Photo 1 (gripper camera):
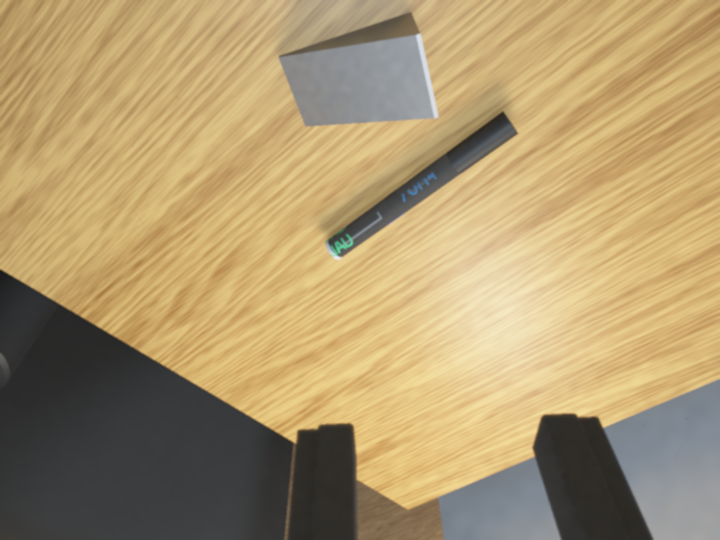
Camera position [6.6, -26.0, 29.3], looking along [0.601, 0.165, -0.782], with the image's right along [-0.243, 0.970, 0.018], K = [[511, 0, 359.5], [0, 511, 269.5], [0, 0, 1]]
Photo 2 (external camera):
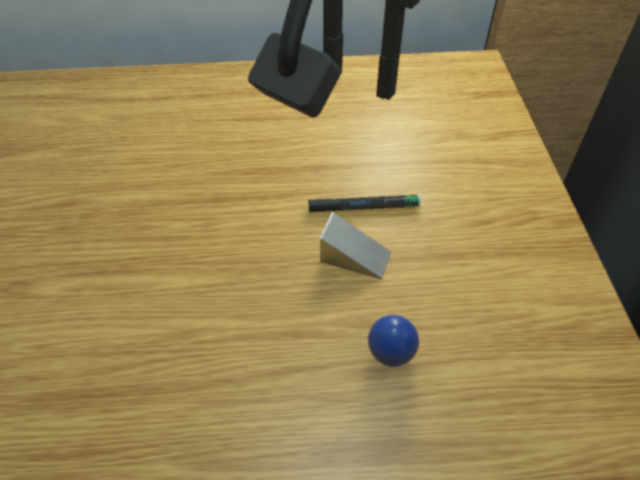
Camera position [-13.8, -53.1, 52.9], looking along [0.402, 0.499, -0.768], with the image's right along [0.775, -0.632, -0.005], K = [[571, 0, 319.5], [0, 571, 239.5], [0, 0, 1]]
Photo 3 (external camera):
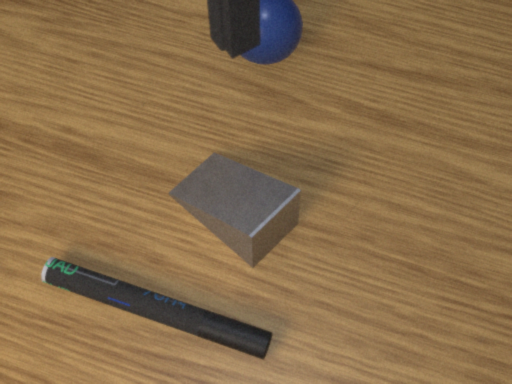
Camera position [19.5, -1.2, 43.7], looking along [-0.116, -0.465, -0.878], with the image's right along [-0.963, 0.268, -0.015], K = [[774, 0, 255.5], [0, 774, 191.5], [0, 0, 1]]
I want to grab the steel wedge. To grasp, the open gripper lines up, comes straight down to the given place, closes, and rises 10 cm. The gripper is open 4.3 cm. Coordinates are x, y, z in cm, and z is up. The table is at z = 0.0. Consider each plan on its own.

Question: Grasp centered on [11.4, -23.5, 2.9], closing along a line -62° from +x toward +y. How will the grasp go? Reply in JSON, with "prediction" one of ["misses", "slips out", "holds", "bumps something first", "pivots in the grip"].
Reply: {"prediction": "misses"}

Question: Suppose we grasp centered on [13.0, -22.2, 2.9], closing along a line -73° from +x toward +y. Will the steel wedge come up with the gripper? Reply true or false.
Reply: false
